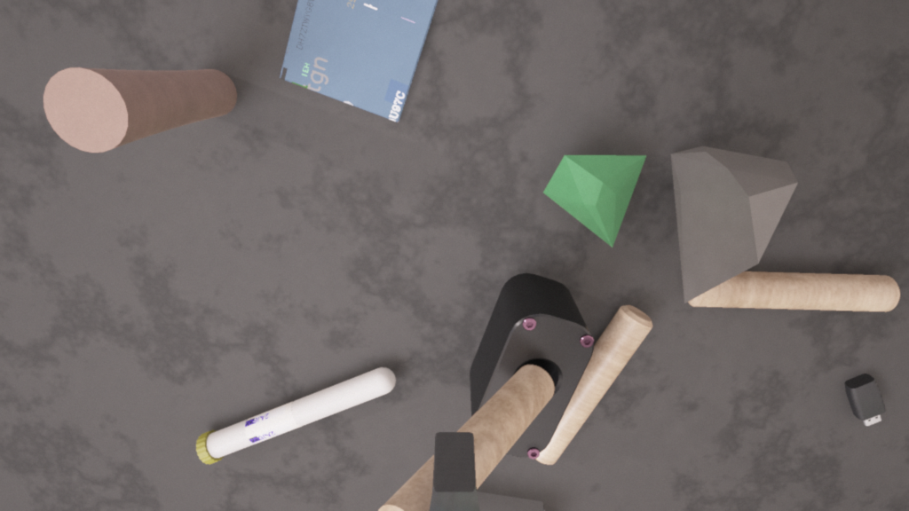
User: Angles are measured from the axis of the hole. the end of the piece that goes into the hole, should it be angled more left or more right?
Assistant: left
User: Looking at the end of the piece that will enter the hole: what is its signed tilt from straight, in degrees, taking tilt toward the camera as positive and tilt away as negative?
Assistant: -11°
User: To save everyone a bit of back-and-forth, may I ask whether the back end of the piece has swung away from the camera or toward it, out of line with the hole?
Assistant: Toward
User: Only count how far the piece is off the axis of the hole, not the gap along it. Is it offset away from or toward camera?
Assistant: Toward
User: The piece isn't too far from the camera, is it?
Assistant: No, it isn't.
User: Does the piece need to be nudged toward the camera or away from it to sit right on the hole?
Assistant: Away from it
